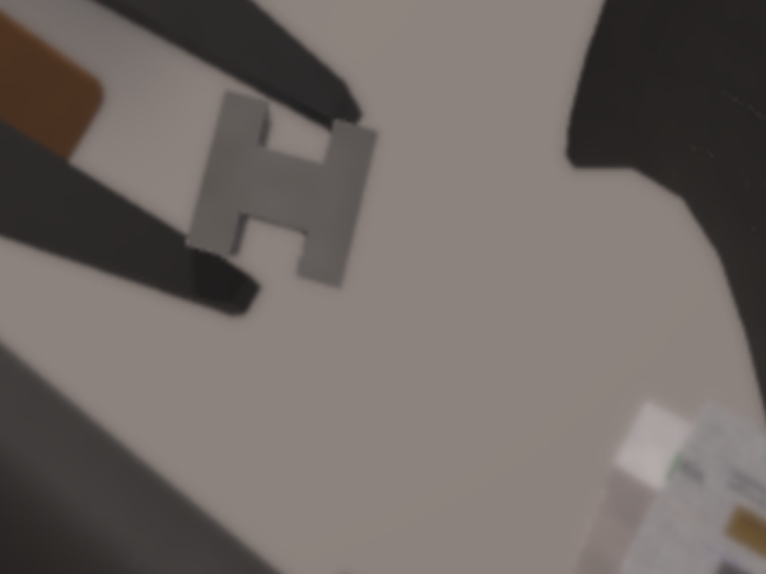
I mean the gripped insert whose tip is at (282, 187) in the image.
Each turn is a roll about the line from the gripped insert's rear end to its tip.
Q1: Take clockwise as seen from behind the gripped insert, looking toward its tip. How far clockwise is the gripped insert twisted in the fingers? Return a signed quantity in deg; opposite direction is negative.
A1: 16
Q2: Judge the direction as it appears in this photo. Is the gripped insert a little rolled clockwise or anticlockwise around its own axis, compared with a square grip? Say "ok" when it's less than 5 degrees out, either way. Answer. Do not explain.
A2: Anticlockwise
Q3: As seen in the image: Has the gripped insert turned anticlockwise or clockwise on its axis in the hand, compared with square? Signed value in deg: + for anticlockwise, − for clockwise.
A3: 16
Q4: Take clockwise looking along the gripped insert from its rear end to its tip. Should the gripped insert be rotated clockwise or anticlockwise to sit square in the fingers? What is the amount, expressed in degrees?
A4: Anticlockwise, 16 degrees
